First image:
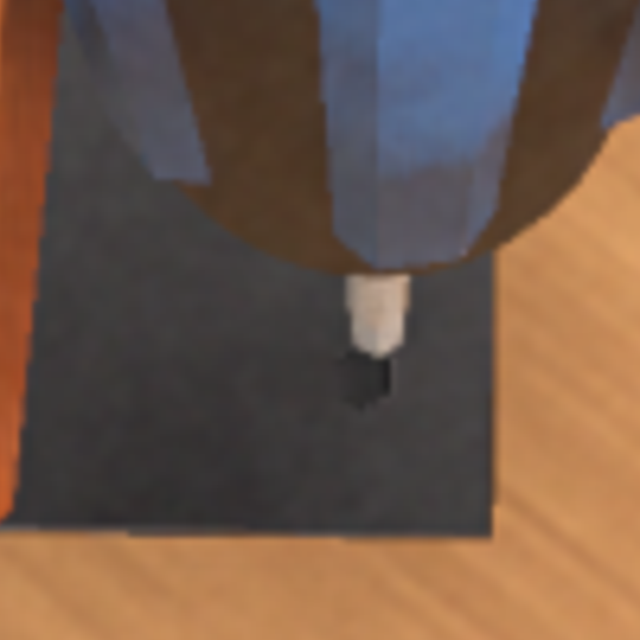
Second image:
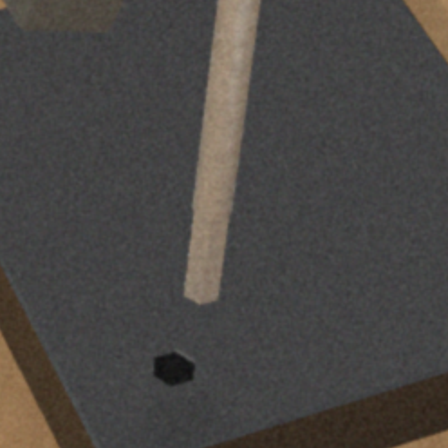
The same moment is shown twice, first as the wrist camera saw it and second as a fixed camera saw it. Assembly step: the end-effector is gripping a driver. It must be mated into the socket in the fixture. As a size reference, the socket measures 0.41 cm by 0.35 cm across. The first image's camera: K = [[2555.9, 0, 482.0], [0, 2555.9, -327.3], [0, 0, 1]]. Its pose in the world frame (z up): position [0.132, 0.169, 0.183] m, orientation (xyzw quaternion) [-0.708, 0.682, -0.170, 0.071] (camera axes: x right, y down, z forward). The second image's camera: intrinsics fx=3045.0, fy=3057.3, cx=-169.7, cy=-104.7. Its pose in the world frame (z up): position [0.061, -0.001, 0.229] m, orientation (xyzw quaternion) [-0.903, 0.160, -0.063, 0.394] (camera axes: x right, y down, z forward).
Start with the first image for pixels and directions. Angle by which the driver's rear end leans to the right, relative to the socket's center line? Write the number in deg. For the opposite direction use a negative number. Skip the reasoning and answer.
-6

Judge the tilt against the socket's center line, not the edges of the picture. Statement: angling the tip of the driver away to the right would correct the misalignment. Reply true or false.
false

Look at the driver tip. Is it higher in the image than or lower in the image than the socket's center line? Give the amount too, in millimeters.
2.1 mm higher

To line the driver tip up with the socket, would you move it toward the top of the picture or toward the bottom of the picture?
down

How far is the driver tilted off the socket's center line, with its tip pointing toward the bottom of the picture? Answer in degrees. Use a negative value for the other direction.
5

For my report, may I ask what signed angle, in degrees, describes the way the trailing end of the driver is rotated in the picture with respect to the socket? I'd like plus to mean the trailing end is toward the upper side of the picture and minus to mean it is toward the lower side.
+5°

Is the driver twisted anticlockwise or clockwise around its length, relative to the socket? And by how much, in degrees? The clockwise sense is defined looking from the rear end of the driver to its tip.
1° anticlockwise
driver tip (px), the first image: (377, 330)
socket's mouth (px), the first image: (364, 376)
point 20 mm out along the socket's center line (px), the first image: (398, 350)
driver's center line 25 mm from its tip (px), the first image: (378, 249)
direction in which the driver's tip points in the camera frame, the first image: [-0.04, 0.41, 0.91]
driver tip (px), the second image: (201, 292)
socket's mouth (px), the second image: (173, 367)
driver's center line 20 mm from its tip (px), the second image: (223, 118)
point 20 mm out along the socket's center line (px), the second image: (188, 221)
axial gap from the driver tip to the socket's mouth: 9.4 mm
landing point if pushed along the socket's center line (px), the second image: (194, 359)
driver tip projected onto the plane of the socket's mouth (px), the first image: (362, 343)

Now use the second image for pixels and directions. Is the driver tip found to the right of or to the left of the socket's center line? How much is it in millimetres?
1.8 mm right

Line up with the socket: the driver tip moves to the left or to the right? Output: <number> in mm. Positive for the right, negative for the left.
-1.8
